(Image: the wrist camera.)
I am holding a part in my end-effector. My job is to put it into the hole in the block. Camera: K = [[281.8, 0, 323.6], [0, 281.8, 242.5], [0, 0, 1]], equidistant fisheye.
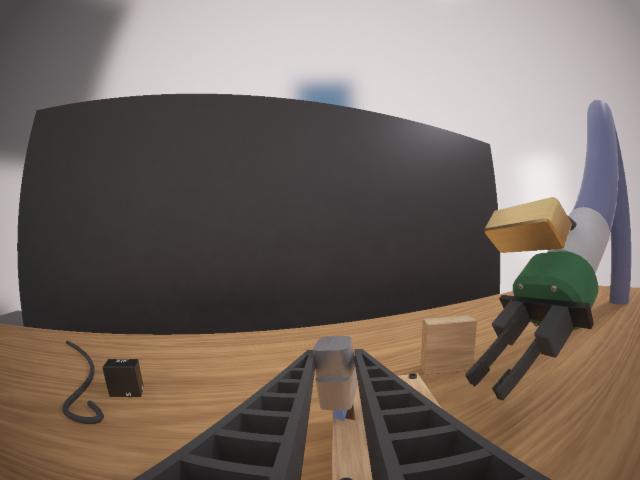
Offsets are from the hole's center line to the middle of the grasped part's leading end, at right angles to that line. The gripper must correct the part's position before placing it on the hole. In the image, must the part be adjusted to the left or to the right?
To the right
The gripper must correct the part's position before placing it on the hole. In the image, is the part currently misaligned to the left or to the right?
To the left
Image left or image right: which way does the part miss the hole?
Image left
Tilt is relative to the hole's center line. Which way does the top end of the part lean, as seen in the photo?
Left
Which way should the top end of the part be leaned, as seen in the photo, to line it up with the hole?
Right
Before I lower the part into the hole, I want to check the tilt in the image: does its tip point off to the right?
Yes
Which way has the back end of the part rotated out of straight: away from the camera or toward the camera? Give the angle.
Toward the camera, 3°
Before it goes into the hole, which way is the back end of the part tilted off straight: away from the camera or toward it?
The back end is tilted 3° toward the camera.
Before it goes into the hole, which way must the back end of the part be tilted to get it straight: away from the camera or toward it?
The back end must be tilted 3° away from the camera.
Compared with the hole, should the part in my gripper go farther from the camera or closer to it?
It should go farther from the camera.
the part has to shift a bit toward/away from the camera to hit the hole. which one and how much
away, 3 mm
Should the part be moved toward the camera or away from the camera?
away from the camera
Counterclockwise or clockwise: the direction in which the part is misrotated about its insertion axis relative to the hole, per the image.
clockwise
